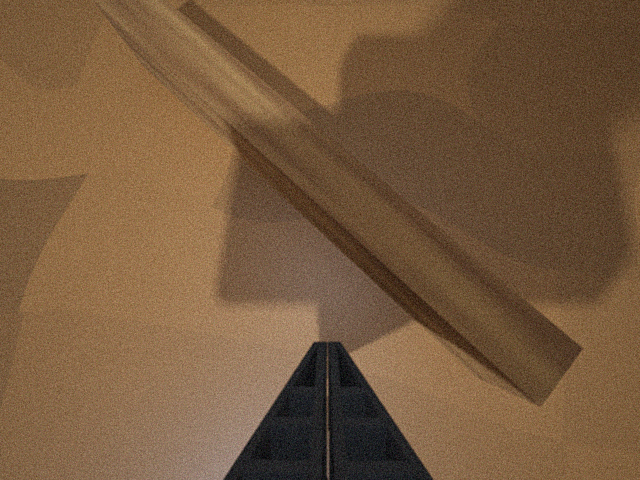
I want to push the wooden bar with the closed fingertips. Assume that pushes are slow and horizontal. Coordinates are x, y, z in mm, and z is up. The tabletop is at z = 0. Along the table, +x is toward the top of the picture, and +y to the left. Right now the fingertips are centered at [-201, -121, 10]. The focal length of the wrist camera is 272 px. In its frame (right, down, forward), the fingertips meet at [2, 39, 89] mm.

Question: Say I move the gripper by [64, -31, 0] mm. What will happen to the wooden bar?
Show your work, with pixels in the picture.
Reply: The push goes from [327, 360] to [406, 179].
In the picture, it goes mostly up.
The center of mass is at [293, 162]. Projected to the push's height, it's at [294, 169].
The push's line passes right of the center of mass.
Pushing up, right of the center of mass, turns it counterclockwise.
Answer: It slides, and turns counterclockwise by about 25° (seen from above).

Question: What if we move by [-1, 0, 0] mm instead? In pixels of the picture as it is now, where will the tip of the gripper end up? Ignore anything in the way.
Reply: [327, 362]
